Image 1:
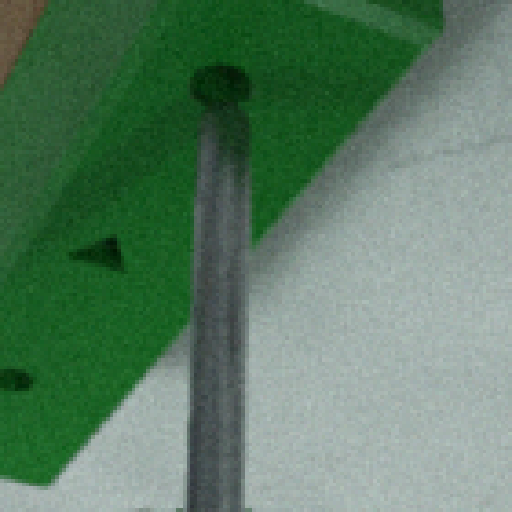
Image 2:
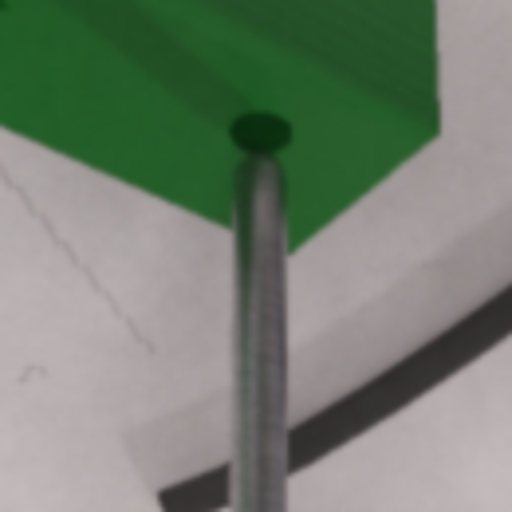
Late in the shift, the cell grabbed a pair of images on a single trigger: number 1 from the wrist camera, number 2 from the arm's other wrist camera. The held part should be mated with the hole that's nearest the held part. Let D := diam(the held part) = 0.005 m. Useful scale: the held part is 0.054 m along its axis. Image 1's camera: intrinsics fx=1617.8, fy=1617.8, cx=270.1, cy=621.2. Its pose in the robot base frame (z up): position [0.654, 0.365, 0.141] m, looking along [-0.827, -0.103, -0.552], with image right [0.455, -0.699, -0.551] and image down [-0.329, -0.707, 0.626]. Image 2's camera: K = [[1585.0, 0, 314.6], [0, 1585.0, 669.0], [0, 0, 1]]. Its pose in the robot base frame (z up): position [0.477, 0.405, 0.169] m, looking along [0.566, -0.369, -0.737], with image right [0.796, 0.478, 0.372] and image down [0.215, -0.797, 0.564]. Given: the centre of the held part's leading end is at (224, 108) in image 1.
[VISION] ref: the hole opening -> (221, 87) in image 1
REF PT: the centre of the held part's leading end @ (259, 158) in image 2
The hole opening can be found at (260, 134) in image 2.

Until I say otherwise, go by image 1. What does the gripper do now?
It's lined up and straight, so guide it straight in.
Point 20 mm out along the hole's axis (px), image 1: (216, 273)
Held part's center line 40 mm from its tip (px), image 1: (214, 502)
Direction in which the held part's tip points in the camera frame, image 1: [0.01, -0.92, 0.38]
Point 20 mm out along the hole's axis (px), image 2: (258, 319)
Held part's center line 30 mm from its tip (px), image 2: (259, 445)
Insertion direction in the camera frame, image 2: [0.00, -0.93, 0.36]
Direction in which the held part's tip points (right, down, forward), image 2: [-0.01, -0.93, 0.36]
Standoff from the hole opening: 2 mm
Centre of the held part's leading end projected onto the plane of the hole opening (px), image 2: (260, 137)
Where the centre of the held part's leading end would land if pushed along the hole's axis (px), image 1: (225, 87)

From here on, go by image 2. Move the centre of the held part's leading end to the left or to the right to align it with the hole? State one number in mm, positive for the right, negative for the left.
0
